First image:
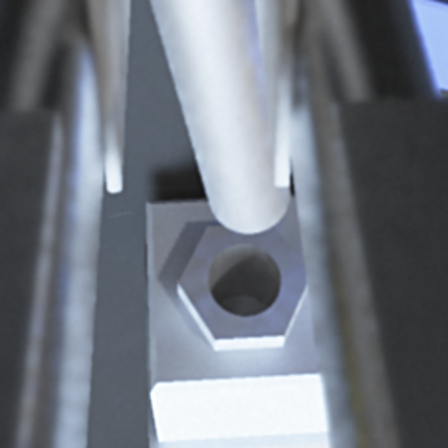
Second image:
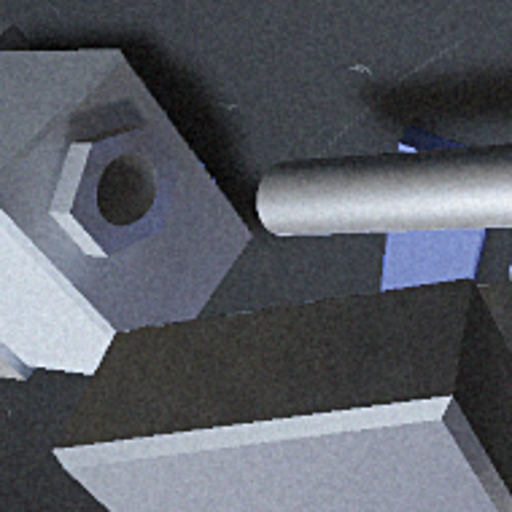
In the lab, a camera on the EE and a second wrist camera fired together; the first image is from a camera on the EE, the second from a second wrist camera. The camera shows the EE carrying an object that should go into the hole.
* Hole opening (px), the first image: [244, 279]
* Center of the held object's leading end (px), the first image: [249, 194]
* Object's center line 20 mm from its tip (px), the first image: [235, 128]
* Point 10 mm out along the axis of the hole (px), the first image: [245, 257]
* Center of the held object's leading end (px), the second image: [285, 197]
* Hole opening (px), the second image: [128, 189]
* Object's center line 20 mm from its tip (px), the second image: [384, 192]
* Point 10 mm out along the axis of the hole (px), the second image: [172, 191]
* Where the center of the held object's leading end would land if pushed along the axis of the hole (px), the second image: [128, 189]
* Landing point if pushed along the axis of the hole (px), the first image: [244, 279]
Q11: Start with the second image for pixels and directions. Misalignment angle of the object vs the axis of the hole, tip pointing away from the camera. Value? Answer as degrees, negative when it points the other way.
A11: 5
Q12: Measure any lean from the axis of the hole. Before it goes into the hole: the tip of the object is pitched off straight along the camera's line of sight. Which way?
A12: Away from the lens
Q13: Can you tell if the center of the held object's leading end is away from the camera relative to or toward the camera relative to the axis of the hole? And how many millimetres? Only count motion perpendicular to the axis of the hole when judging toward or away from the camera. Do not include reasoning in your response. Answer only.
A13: 0.0 mm
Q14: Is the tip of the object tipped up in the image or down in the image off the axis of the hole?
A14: Down
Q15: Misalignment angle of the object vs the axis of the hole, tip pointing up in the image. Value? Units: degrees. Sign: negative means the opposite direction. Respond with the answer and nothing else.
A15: -5
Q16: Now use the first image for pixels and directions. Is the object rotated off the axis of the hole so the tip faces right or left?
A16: Right
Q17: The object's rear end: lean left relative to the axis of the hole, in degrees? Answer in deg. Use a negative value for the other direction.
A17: 7
